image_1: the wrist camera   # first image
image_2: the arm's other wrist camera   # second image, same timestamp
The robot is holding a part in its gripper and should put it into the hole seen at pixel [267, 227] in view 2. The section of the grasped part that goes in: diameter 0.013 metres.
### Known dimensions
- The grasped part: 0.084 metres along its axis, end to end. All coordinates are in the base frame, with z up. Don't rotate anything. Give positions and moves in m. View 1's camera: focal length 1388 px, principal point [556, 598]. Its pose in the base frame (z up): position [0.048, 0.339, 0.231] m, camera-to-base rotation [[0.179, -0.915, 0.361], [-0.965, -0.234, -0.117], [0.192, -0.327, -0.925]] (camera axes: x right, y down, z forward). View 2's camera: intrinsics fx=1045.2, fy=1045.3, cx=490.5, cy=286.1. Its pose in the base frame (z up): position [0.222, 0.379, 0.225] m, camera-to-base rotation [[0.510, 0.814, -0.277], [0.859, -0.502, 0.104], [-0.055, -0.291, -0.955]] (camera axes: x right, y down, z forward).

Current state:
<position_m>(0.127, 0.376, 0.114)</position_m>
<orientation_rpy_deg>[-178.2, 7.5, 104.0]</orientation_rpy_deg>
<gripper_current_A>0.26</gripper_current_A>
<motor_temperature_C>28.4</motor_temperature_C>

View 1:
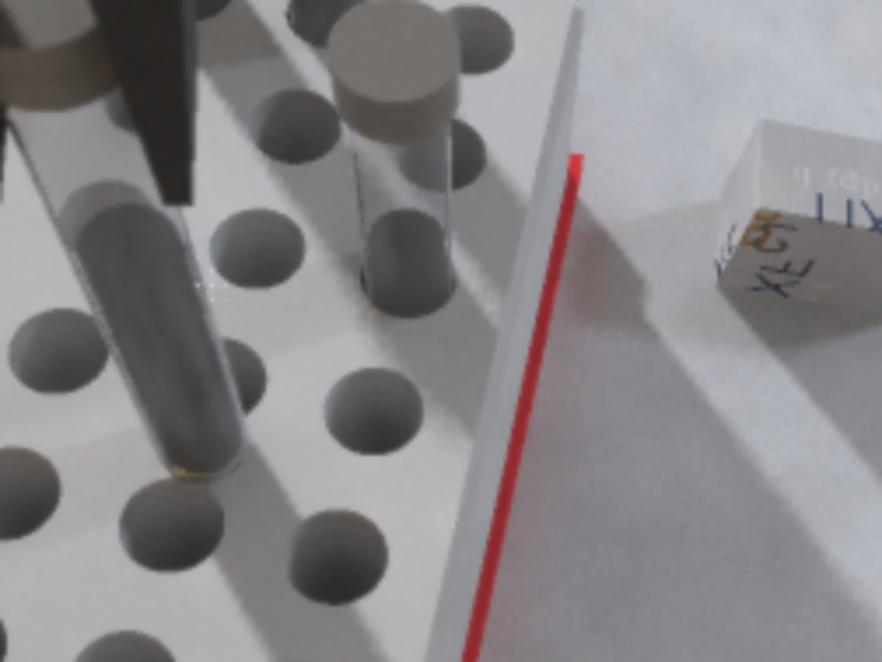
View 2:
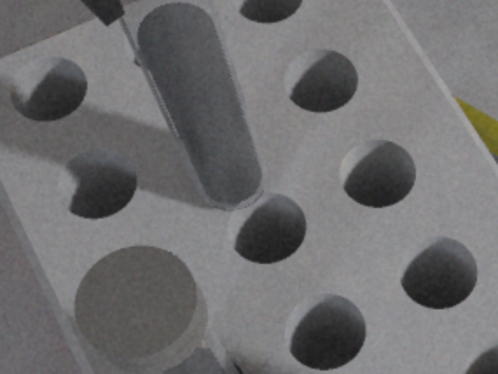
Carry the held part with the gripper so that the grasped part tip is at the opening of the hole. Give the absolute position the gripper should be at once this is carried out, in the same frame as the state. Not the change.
(0.138, 0.377, 0.112)

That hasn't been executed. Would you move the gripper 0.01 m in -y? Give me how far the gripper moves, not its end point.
(0.000, -0.010, 0.000)
